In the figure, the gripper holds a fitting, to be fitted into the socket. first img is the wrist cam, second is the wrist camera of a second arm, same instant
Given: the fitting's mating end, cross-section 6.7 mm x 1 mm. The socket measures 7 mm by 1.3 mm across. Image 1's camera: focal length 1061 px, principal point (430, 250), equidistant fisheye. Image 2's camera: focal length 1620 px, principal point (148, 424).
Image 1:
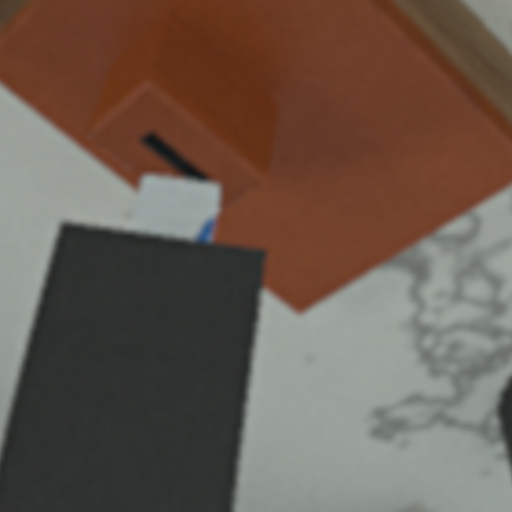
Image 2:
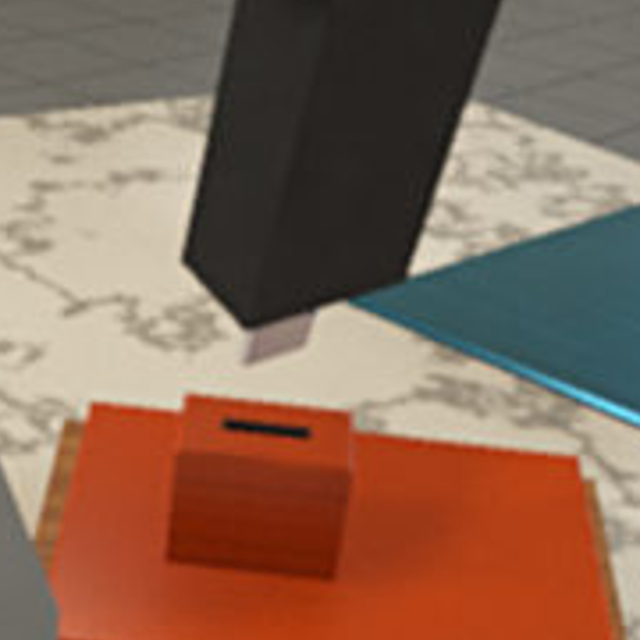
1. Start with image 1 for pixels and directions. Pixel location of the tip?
(182, 183)

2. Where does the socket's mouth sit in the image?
(175, 159)

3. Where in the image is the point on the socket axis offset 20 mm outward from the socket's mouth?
(134, 324)

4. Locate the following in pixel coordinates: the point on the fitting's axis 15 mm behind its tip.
(150, 333)

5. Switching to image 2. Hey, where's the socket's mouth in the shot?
(266, 428)

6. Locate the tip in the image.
(271, 354)

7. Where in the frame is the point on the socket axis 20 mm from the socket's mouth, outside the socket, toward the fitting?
(294, 219)

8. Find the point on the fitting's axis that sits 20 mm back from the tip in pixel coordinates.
(325, 158)

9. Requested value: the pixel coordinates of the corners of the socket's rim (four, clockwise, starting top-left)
(226, 419), (308, 429), (307, 438), (225, 428)

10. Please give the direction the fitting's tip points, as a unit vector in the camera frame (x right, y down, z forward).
[-0.15, 0.71, 0.69]

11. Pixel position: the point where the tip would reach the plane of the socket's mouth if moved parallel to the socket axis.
(263, 410)

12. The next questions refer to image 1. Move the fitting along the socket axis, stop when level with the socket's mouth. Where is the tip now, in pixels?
(192, 141)

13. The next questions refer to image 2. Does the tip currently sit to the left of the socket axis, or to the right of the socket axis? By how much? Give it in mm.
0.5 mm left

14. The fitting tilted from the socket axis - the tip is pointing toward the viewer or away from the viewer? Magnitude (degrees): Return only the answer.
7.9° away

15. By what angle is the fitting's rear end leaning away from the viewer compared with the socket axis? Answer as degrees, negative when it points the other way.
-7.9

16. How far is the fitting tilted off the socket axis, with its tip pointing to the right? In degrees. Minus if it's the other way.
-6.1

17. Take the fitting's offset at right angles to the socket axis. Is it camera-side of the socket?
No.

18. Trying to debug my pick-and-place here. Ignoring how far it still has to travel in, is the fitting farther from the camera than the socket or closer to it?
Farther

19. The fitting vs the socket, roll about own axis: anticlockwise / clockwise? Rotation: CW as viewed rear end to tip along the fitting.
Anticlockwise

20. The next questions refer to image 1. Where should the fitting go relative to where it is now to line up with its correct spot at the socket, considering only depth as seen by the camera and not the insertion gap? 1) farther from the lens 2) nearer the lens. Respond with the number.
1
